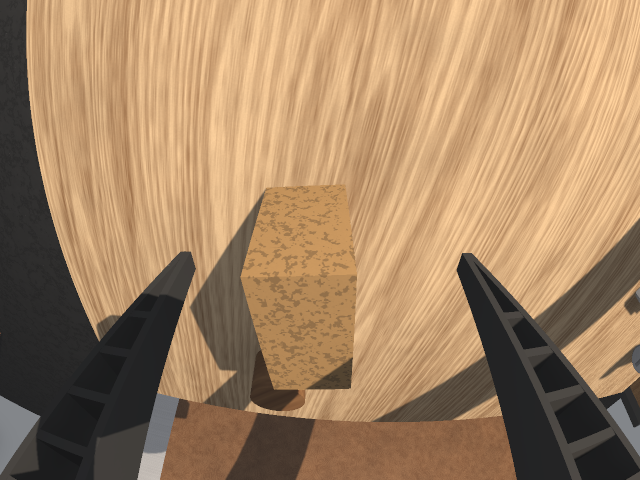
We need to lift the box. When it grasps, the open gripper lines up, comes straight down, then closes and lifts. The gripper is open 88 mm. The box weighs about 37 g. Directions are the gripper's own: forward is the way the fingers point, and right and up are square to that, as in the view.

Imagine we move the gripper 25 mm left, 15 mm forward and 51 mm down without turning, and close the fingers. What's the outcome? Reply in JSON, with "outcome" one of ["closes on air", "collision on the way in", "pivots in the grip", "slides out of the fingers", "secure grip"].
{"outcome": "secure grip"}

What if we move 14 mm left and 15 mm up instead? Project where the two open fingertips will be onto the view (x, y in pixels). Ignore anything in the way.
(143, 221) and (429, 222)
